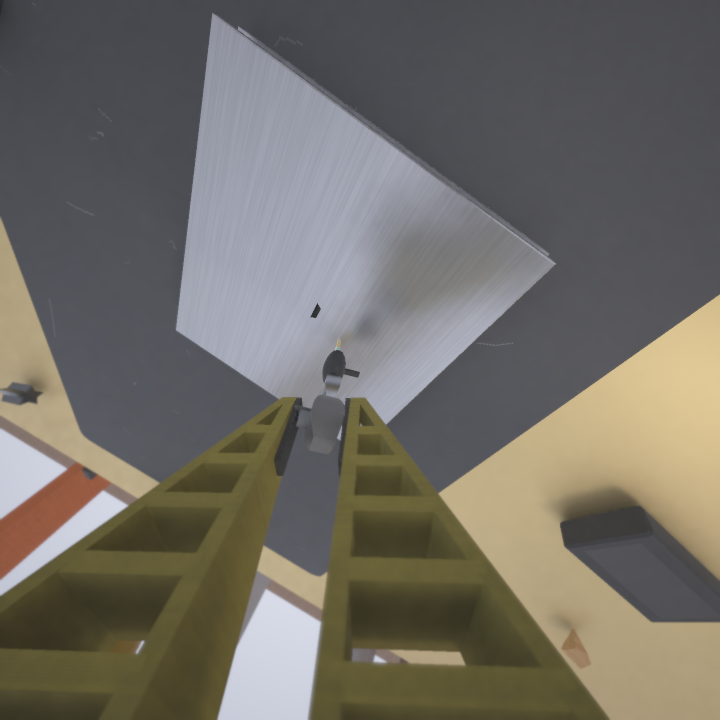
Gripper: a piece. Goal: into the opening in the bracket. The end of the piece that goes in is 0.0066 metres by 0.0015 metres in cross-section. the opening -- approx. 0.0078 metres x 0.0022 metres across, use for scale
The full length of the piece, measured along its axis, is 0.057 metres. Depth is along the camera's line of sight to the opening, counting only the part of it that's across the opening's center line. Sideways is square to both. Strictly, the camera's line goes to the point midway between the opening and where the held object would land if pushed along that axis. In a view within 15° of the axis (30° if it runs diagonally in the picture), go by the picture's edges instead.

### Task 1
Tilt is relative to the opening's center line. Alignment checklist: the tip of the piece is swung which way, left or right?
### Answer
left
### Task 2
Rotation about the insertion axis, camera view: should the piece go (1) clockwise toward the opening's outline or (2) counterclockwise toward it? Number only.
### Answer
1
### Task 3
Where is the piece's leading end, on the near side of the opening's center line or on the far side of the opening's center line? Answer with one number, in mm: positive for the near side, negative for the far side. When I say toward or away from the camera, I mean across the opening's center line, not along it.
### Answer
-4
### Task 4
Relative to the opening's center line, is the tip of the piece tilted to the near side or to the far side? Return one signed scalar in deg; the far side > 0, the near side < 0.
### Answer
+11.6
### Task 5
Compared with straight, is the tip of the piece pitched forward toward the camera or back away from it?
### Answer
The tip is pitched back away from the camera.
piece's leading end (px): [338, 344]
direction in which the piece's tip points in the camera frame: [0.03, -0.56, 0.83]
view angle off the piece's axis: 31.3°
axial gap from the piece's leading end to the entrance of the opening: 1 mm
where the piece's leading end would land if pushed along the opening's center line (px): [339, 342]
